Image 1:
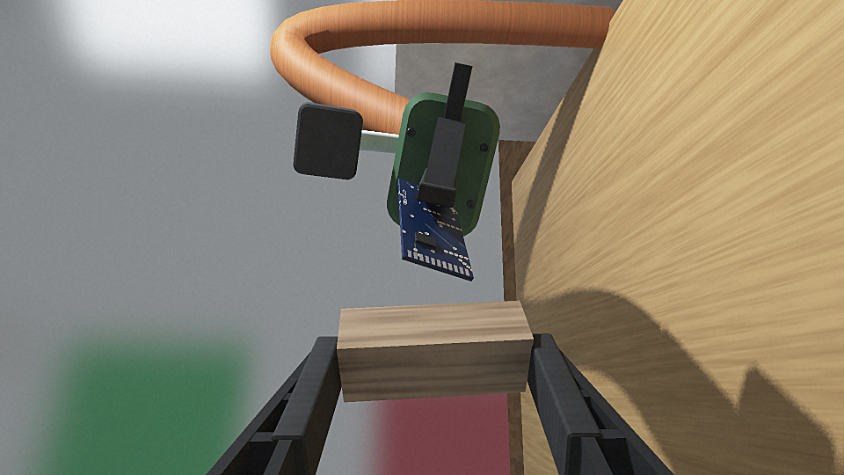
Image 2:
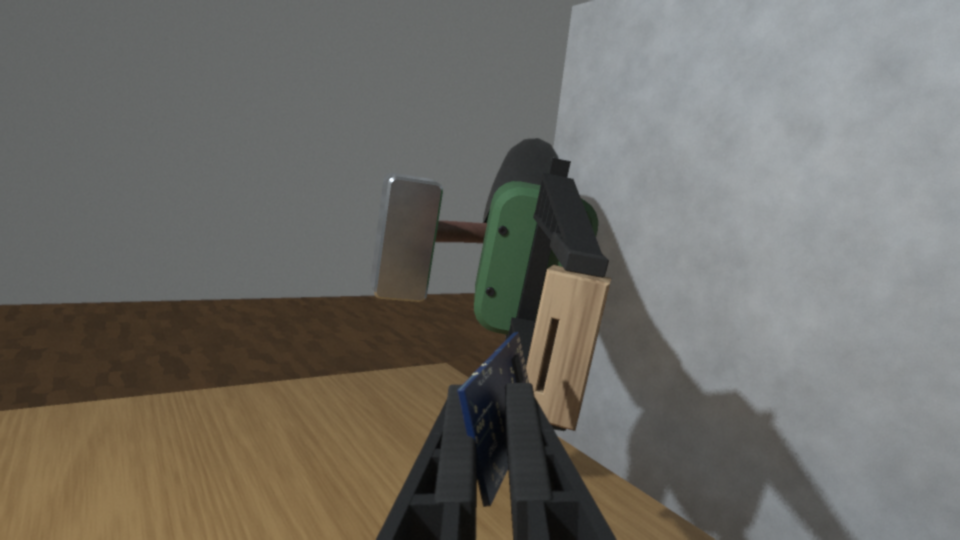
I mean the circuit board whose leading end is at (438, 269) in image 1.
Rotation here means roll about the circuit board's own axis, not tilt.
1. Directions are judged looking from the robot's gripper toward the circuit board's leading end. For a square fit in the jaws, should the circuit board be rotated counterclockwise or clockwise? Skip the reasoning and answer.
clockwise
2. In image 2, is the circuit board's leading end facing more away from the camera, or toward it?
away
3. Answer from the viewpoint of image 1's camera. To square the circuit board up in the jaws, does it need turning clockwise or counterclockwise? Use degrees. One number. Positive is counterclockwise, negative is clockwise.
11.0
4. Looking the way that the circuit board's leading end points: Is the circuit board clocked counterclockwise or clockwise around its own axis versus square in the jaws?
counterclockwise
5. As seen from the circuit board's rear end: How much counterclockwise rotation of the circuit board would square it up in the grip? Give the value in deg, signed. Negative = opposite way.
-11.0
